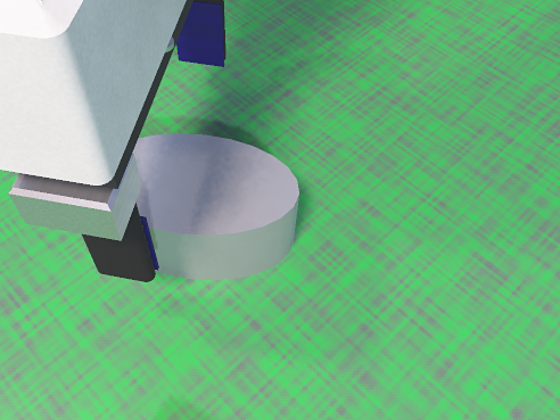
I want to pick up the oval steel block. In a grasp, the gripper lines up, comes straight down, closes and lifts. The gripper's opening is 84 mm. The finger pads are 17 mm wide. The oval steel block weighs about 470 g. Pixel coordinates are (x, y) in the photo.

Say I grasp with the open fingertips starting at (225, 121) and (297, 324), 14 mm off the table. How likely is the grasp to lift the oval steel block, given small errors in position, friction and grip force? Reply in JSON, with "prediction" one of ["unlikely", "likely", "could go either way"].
{"prediction": "could go either way"}
